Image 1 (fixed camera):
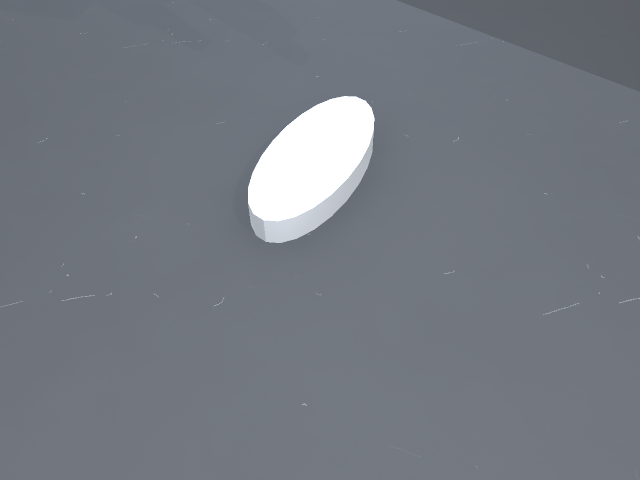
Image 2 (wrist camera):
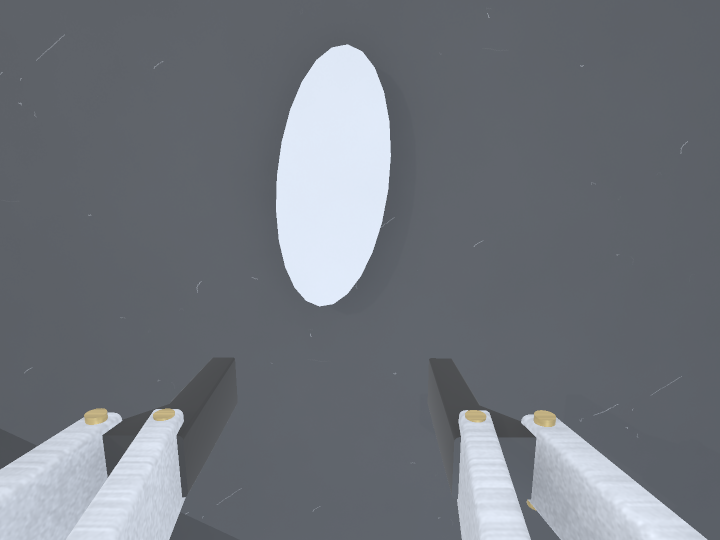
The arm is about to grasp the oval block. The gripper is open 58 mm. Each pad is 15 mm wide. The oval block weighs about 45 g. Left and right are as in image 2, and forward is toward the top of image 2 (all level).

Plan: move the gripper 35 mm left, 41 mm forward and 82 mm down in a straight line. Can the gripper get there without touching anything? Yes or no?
No
